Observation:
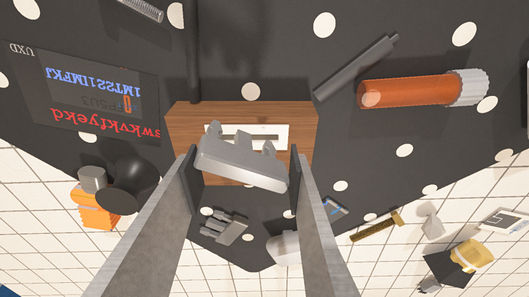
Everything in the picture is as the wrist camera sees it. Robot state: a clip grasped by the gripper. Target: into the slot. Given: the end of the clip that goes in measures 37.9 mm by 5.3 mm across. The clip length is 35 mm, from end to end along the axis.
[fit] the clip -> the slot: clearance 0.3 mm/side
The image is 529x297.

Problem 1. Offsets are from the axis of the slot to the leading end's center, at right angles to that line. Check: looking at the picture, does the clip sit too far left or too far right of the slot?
Too far left
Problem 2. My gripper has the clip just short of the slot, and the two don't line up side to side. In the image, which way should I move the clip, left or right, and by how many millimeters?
Right, 3.0 mm
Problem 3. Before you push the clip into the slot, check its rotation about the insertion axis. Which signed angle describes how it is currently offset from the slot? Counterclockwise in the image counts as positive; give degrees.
-27°
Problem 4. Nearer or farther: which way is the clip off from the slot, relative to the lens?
Nearer
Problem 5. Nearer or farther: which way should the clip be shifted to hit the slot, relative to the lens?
Farther
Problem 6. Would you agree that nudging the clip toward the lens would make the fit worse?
Yes
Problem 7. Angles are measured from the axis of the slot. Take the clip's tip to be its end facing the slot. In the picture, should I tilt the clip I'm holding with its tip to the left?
No
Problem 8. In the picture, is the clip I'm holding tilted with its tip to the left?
Yes
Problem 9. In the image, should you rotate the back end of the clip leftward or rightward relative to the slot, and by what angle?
Leftward, 7°
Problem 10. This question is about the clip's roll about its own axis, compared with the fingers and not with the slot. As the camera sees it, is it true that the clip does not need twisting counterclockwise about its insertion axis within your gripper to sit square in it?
No
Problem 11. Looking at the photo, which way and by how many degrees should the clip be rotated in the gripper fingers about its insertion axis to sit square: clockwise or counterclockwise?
counterclockwise, 27°
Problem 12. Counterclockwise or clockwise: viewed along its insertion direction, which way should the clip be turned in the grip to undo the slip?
It should be turned counterclockwise in the grip.
